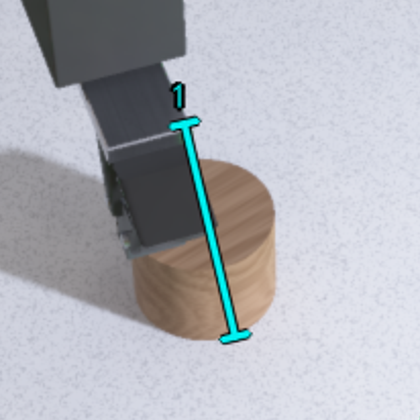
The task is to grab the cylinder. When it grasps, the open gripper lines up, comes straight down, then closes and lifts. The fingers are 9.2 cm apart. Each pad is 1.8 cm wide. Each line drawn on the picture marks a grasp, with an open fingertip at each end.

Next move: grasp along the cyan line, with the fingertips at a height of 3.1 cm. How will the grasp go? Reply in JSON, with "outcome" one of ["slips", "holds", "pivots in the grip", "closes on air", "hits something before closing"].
{"outcome": "holds"}
